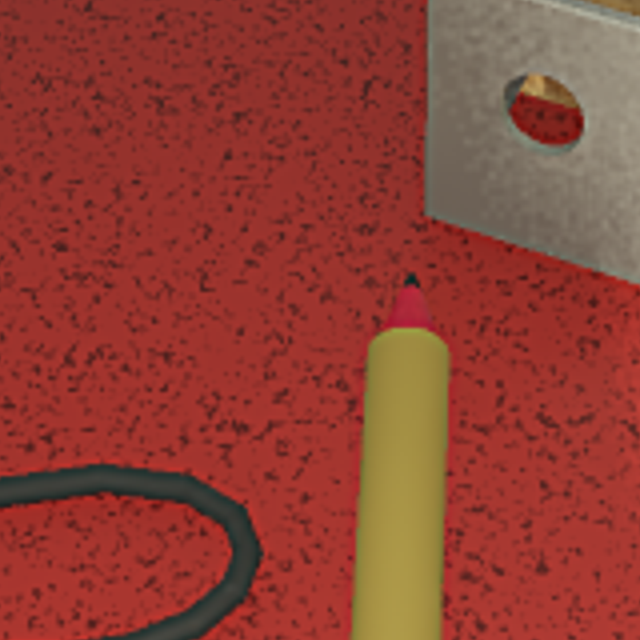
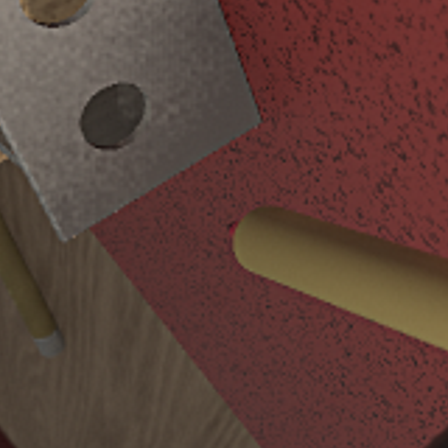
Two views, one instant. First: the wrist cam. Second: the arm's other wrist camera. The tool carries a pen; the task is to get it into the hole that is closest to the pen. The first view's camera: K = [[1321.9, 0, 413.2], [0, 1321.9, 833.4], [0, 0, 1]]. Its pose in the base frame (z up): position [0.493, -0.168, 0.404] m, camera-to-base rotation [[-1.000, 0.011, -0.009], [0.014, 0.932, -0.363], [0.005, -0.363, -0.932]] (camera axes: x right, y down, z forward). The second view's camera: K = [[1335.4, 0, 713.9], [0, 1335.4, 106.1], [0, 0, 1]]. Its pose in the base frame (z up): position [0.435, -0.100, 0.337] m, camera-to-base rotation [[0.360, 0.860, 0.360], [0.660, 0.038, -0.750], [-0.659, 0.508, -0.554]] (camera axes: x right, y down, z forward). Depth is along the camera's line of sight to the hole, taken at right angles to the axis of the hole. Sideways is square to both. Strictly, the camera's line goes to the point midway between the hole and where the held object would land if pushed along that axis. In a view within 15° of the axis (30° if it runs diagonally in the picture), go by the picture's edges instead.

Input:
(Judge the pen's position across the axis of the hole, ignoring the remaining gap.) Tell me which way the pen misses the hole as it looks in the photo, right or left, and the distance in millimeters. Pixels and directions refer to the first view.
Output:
Left, 4.5 millimeters

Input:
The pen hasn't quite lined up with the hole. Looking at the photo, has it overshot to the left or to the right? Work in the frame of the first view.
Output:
It has overshot to the left.

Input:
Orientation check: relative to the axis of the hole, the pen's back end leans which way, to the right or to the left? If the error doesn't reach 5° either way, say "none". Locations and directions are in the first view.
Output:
Right
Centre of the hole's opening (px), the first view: [541, 115]
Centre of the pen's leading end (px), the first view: [412, 275]
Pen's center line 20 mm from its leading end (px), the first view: [405, 420]
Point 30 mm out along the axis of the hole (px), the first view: [447, 295]
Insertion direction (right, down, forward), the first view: [0.39, -0.86, 0.34]
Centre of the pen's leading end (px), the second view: [231, 226]
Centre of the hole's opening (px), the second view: [116, 116]
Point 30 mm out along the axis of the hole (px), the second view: [228, 201]
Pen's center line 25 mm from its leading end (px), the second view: [313, 256]
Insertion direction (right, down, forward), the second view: [-0.75, -0.38, 0.54]
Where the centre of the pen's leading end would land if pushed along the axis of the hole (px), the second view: [122, 142]
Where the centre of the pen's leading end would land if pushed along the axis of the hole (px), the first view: [506, 99]
